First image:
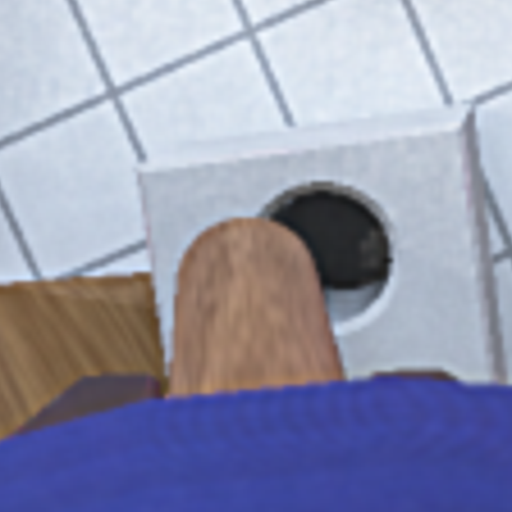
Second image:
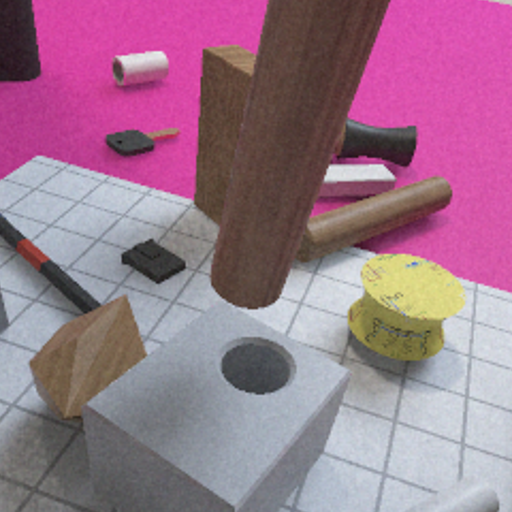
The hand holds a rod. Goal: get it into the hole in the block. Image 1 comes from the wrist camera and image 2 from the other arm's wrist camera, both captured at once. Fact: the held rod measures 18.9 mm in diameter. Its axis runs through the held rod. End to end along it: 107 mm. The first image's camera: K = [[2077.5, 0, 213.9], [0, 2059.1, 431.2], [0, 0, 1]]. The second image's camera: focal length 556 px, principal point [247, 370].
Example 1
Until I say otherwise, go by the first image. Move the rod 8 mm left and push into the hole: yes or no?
No. That move goes the wrong way. Tilt the rod's rear end 9 deg left and 2 deg up in the image, pivoting on its tip. Move the rod 8 mm right. Then push it straight in.
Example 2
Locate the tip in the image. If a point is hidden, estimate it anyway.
[246, 284]
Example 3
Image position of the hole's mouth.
[322, 260]
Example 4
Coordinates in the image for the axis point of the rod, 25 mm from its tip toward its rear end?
[250, 323]
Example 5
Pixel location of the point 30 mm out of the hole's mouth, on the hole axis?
[298, 292]
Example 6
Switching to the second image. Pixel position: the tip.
[245, 285]
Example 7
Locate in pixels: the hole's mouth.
[256, 364]
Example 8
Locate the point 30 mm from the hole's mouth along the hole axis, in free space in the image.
[272, 277]
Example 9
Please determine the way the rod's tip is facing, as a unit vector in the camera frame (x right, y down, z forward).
[-0.21, 0.58, 0.79]
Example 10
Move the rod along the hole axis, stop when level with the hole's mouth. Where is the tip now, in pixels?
[235, 349]
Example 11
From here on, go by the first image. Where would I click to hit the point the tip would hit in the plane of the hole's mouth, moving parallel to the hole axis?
[268, 260]
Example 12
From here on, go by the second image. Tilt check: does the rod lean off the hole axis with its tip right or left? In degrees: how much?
6 deg left
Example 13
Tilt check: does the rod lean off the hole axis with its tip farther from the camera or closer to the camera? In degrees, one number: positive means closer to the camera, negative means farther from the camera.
-7
